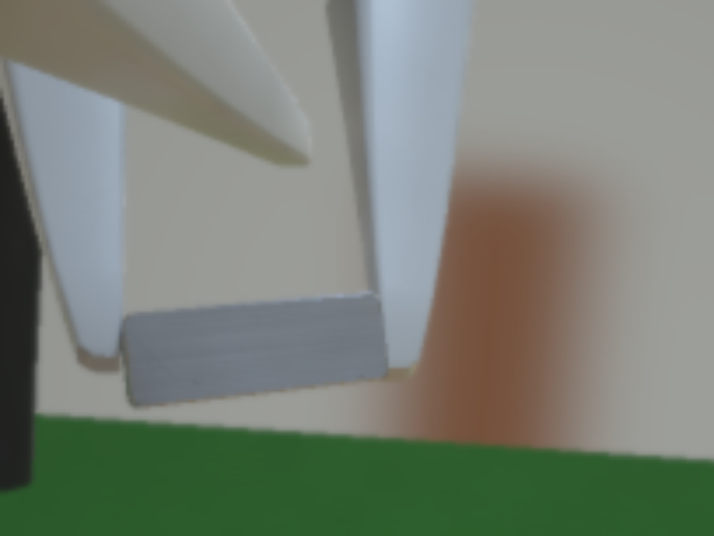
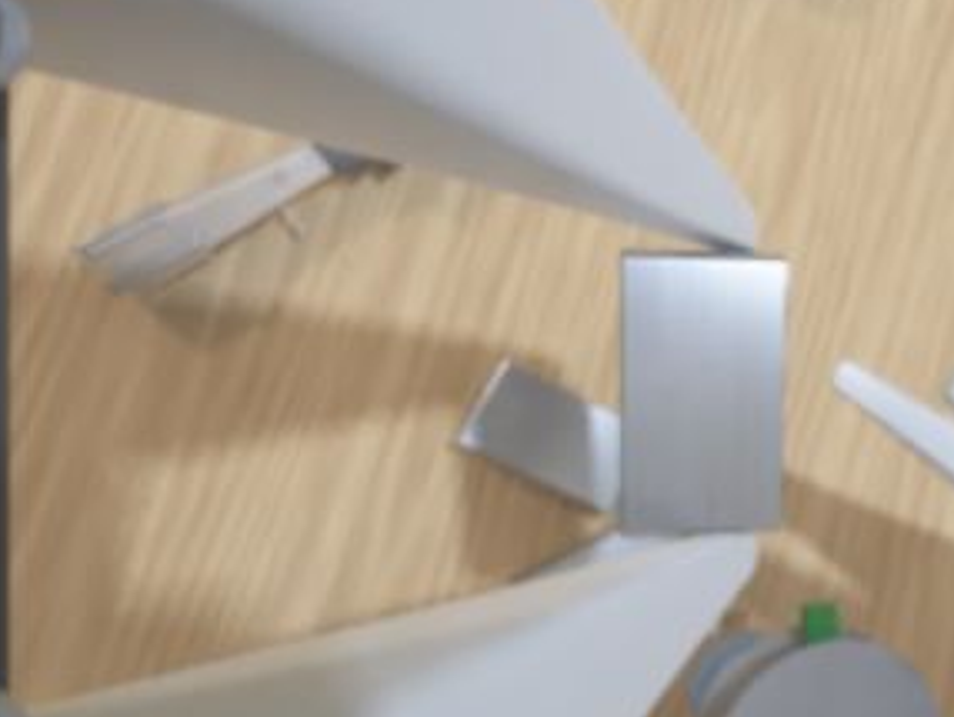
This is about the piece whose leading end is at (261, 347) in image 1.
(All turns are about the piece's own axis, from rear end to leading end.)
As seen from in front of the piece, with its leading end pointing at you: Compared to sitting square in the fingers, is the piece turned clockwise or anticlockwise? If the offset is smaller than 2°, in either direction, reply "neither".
anticlockwise
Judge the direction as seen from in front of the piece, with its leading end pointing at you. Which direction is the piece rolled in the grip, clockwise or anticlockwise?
anticlockwise
